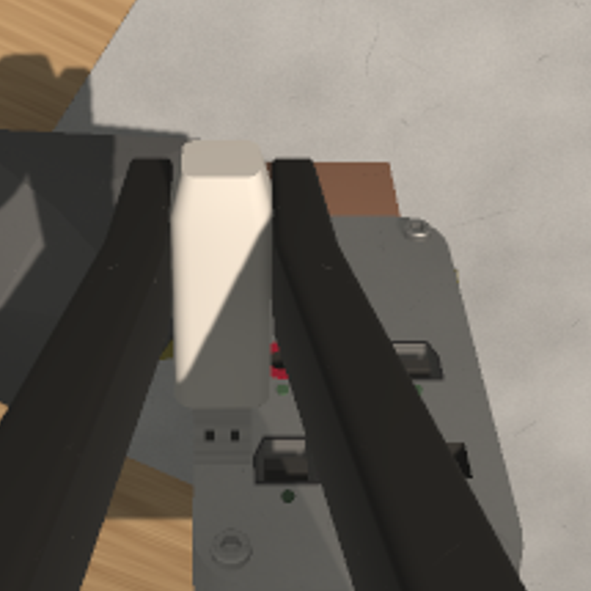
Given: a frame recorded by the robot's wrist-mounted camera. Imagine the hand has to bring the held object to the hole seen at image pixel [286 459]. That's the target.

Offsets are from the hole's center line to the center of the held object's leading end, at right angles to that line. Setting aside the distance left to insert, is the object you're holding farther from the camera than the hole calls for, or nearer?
Nearer

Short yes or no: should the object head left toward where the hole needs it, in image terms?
No

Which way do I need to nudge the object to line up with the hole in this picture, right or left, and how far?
Right, 9 mm
